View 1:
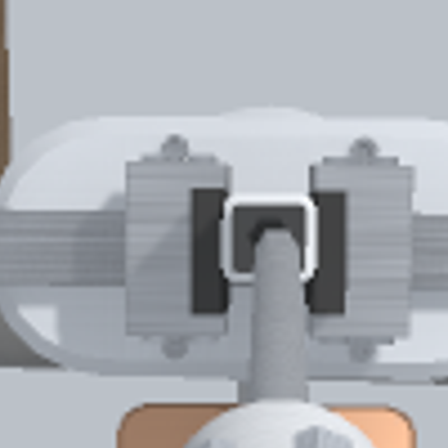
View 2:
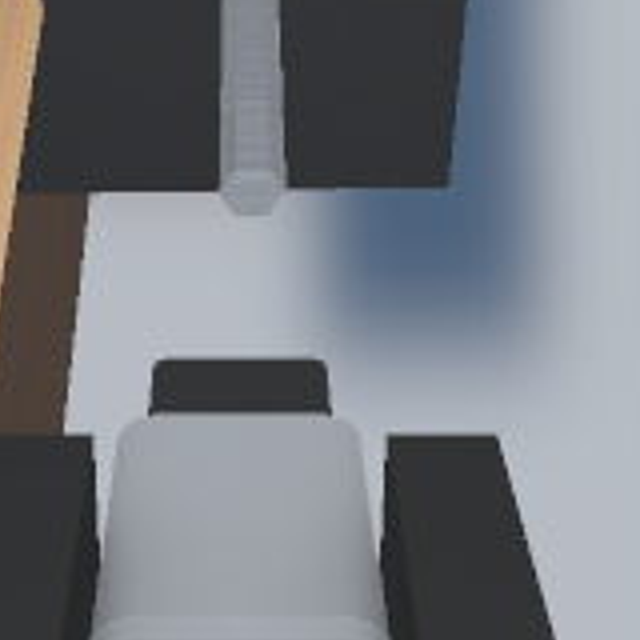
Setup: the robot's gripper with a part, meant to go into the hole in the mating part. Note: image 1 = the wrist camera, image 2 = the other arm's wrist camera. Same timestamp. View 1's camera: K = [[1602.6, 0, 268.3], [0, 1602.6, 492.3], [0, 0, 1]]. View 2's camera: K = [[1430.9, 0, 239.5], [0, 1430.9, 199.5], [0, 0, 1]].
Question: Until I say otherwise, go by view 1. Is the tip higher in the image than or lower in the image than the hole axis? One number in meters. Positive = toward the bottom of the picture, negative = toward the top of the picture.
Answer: 0.0012
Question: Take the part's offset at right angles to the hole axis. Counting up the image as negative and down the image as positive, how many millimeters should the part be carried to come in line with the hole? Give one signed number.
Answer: -1.2 mm
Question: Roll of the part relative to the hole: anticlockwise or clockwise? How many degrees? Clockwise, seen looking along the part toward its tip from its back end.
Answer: 0°
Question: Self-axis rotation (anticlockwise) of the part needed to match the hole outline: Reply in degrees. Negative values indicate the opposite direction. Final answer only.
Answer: 0
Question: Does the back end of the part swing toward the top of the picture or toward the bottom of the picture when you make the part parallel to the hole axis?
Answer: up
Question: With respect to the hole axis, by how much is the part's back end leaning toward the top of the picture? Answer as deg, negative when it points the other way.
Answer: -13
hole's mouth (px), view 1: (268, 238)
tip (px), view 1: (277, 248)
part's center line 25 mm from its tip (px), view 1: (277, 302)
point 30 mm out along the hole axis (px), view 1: (268, 238)
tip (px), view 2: (252, 195)
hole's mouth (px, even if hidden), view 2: (239, 425)
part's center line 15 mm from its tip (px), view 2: (251, 89)
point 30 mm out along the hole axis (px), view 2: (239, 207)
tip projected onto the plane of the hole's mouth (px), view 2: (256, 409)
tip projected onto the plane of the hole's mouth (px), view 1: (276, 247)
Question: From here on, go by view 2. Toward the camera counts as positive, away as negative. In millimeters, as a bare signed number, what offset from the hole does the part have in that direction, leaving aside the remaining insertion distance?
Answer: 1.1
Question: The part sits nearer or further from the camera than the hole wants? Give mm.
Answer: Nearer, 1.1 mm.
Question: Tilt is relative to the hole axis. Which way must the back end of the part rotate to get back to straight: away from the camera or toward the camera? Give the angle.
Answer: Away from the camera, 13°
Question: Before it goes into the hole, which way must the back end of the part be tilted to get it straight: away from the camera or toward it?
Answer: The back end must be tilted 13° away from the camera.
